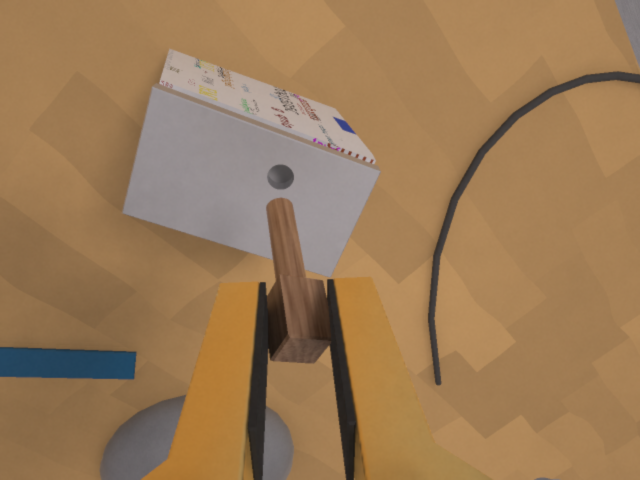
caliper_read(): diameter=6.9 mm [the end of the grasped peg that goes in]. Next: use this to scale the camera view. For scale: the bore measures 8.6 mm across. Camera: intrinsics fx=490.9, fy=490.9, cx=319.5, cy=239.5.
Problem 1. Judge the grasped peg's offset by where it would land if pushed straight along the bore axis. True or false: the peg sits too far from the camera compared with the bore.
False
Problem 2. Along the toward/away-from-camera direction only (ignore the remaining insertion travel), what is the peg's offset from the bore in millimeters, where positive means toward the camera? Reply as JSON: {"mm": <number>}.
{"mm": 5}
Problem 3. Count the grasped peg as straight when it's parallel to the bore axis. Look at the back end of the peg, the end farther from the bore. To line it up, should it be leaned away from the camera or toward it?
Toward it
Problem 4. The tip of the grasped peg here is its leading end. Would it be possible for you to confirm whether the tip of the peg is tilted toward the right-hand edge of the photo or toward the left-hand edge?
It is tilted toward the left-hand edge.
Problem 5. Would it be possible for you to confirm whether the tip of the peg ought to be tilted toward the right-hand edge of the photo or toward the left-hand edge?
It ought to be tilted toward the right-hand edge.
